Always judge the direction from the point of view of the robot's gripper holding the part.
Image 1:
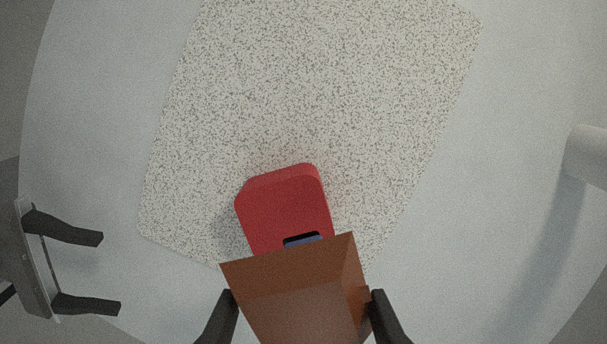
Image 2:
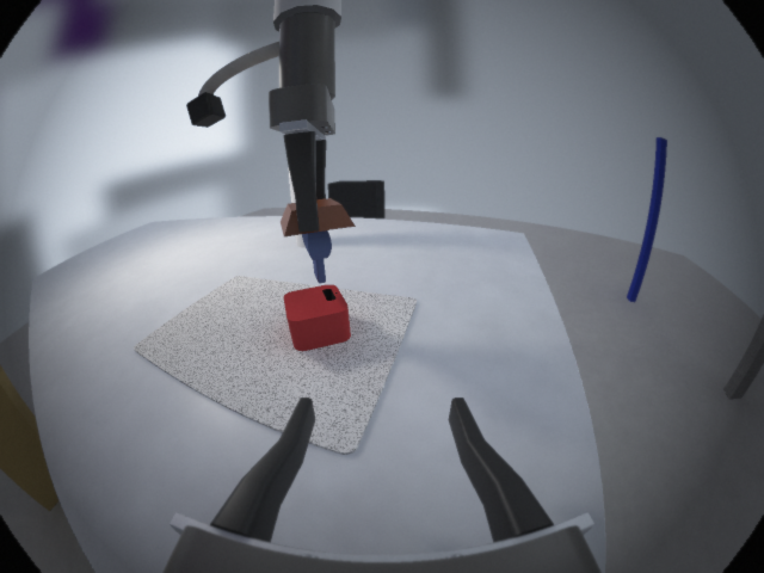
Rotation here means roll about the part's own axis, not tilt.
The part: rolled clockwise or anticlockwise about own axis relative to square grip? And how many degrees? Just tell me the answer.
anticlockwise, 17 deg

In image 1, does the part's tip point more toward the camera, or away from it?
away
